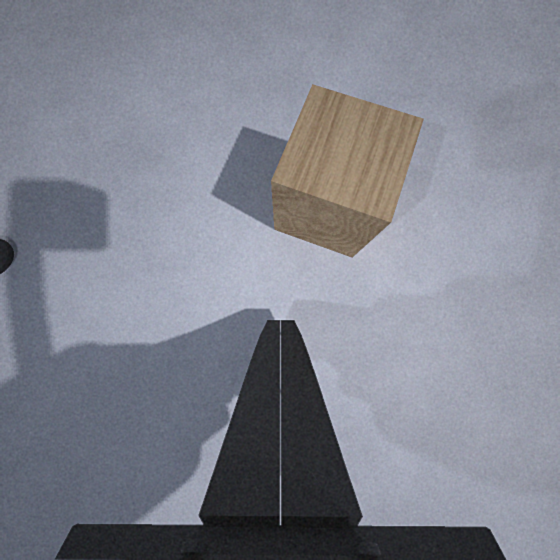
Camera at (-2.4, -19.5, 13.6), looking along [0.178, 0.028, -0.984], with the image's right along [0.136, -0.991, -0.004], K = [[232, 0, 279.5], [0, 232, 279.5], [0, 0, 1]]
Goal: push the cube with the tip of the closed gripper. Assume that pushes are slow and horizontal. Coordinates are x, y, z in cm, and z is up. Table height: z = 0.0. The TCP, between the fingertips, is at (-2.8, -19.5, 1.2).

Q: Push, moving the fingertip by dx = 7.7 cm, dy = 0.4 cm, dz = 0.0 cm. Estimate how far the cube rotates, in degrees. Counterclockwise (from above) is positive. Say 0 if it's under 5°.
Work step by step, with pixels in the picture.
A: The push goes from (280, 329) to (291, 194).
In the picture, it goes mostly up.
The center of mass is at (335, 184). Projected to the push's height, it's at (330, 197).
The push's line passes left of the center of mass.
Pushing up, left of the center of mass, turns it clockwise.
Answer: -32
